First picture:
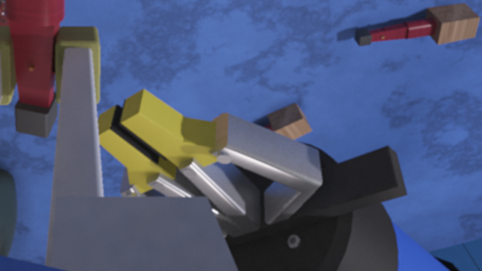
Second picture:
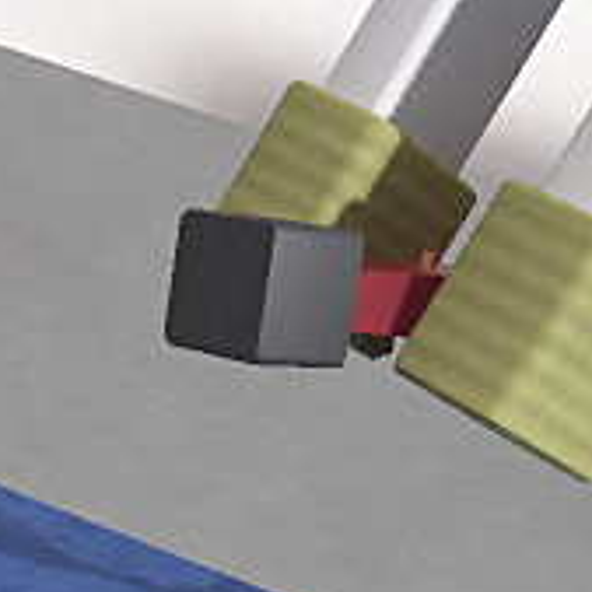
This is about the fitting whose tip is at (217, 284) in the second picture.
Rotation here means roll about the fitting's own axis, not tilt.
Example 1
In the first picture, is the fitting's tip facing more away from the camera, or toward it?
away
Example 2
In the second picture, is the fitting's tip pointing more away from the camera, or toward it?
toward
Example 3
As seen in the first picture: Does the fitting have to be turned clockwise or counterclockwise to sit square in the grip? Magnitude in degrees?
counterclockwise, 14.7 deg
